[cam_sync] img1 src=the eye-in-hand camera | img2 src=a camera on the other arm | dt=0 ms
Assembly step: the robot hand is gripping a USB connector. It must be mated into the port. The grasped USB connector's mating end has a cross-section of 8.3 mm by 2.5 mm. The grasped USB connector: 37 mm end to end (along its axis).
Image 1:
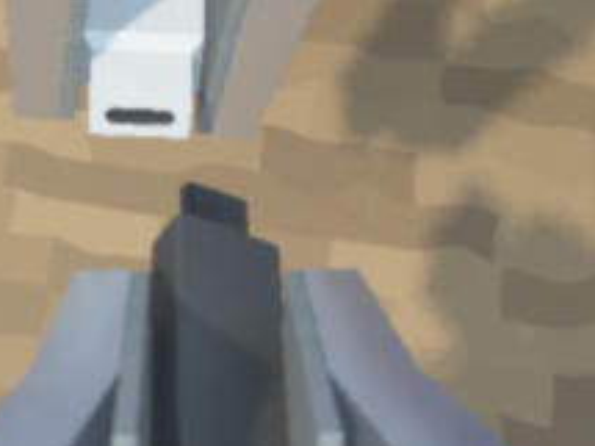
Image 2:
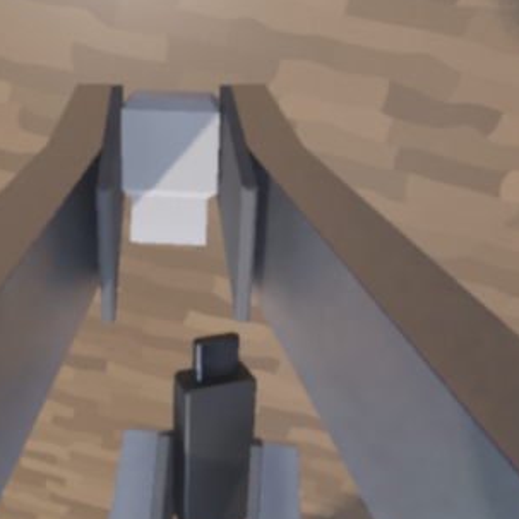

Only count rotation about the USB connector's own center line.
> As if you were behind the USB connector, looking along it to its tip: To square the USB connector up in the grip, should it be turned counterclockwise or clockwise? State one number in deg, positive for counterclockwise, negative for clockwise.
28.4
